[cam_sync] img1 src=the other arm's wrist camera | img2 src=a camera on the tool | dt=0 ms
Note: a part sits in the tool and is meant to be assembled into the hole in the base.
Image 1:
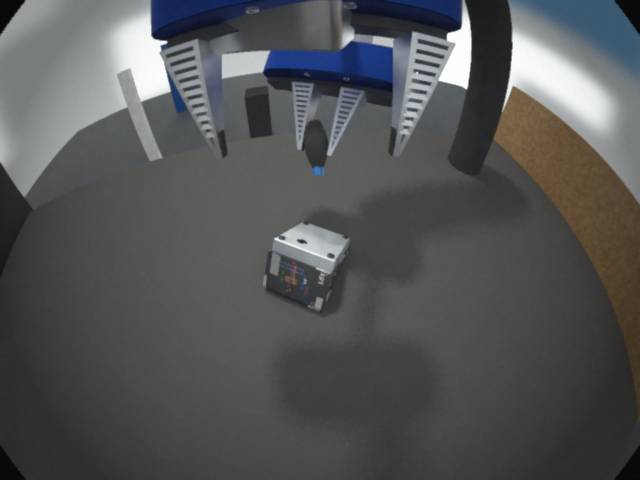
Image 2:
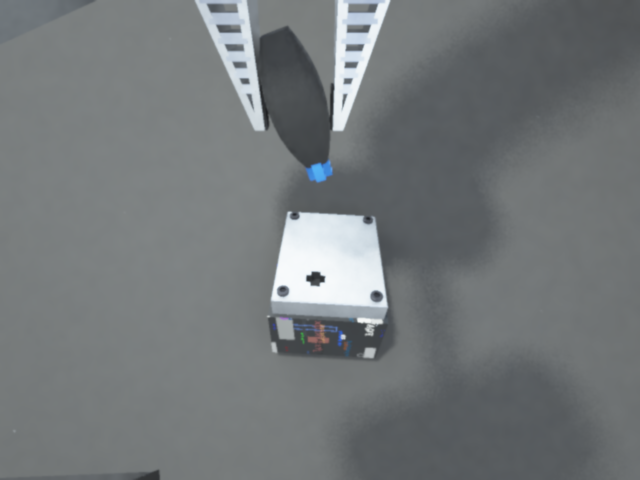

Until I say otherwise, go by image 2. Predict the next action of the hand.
Tilt the part's back end 19° to the right and 2° toward the viewer, pivoting on its tip. Roll it 3° clockwise, as seen from its back end. Then slide it straight in.
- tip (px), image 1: (318, 175)
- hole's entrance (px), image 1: (302, 241)
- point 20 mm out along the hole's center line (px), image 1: (306, 222)
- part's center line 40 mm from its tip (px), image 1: (315, 131)
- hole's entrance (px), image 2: (315, 278)
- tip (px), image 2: (321, 175)
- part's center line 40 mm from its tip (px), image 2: (285, 66)
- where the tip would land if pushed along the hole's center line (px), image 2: (316, 279)
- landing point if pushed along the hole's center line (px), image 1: (302, 241)
